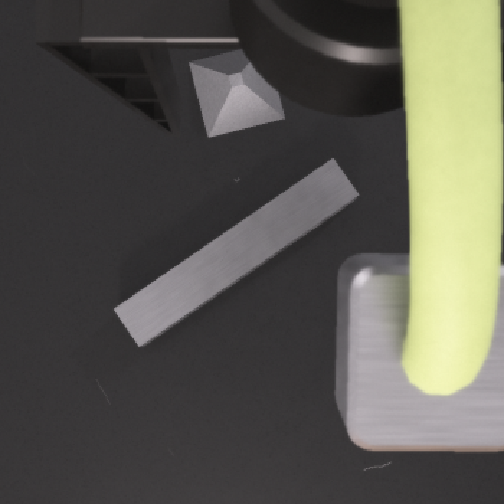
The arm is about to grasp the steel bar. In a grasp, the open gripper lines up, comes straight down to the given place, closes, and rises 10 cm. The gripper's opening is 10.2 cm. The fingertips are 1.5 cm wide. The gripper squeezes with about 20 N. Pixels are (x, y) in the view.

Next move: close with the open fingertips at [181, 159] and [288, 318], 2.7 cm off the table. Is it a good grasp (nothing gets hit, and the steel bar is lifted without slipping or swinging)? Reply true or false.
false
